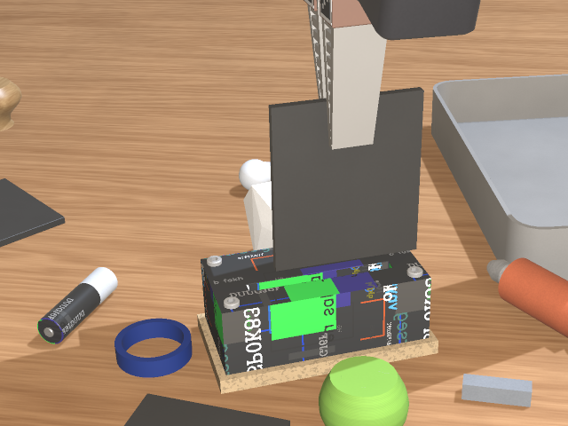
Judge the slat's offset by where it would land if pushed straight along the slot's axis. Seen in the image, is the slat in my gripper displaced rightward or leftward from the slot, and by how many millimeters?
Rightward, 11.3 mm
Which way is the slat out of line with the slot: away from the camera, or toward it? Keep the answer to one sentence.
It is out of line toward the camera.
